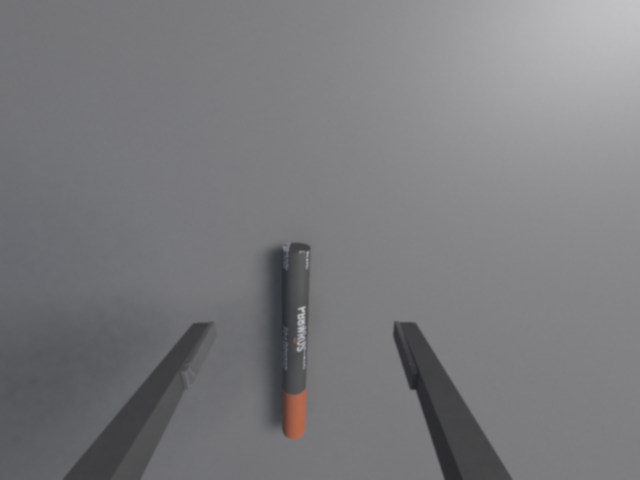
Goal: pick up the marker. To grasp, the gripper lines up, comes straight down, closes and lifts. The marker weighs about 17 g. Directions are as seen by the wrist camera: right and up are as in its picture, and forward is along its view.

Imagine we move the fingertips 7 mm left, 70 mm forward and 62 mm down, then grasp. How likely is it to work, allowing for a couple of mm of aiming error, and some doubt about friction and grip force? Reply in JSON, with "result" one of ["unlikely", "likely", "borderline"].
{"result": "borderline"}

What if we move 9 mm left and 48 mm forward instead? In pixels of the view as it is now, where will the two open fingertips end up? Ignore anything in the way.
(227, 306) and (359, 305)

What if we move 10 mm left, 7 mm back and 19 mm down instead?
(187, 377) and (373, 377)

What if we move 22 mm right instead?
(265, 328) and (443, 328)

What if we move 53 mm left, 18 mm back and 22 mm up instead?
(66, 284) and (268, 283)

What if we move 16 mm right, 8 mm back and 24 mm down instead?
(248, 392) and (437, 392)

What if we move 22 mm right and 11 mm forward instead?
(269, 322) and (433, 321)
